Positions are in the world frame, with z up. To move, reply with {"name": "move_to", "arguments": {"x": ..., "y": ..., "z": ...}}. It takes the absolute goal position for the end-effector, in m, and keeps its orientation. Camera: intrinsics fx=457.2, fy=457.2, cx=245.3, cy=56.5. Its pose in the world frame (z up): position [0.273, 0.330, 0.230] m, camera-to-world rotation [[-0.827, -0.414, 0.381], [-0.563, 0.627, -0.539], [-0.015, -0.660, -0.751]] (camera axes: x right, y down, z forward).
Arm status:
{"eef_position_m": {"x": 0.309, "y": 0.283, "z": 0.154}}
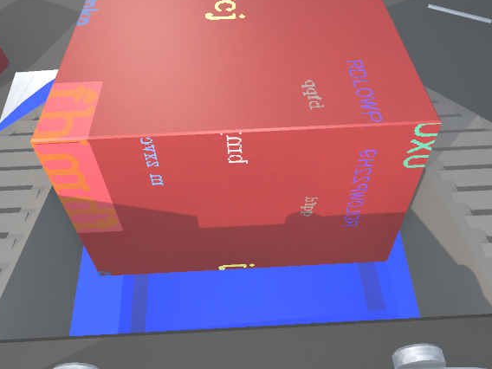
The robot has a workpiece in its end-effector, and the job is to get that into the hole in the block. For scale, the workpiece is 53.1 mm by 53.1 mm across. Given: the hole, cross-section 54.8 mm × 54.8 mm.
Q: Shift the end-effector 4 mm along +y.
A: {"name": "move_to", "arguments": {"x": 0.309, "y": 0.287, "z": 0.154}}
